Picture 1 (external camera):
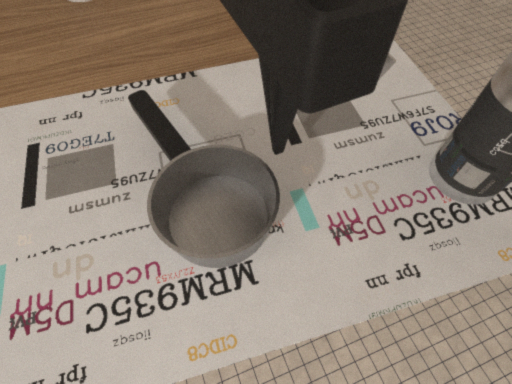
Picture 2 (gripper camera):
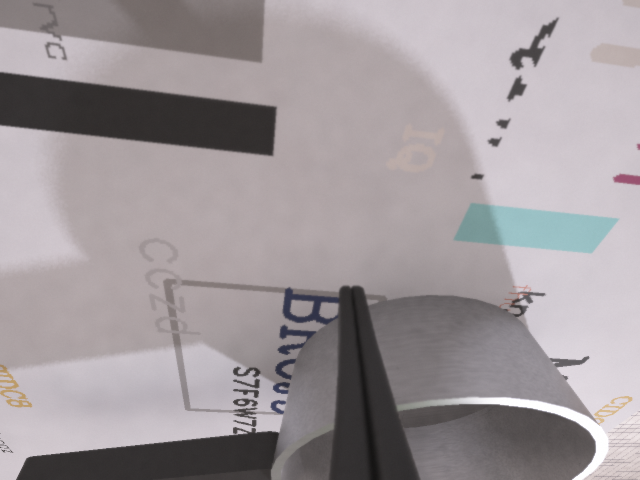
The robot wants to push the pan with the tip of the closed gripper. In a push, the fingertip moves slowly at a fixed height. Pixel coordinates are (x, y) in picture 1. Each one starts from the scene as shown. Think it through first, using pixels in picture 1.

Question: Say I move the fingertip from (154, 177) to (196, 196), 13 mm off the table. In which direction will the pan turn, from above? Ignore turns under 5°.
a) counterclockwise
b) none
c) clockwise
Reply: Center of mass: (211, 202)
The line of the push goes through the center of mass.
That leaves almost no lever to turn it.
Answer: b

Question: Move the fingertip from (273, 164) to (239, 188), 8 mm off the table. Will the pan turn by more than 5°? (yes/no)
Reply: Center of mass: (211, 202)
Looking along the push, its line passes 1 mm left of the center of mass.
That leaves almost no lever to turn it.
Answer: no

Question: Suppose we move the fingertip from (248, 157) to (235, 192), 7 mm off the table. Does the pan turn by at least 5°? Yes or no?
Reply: Center of mass: (211, 202)
Looking along the push, its line passes 17 mm left of the center of mass.
Pushing on the left turns it clockwise.
Answer: Yes
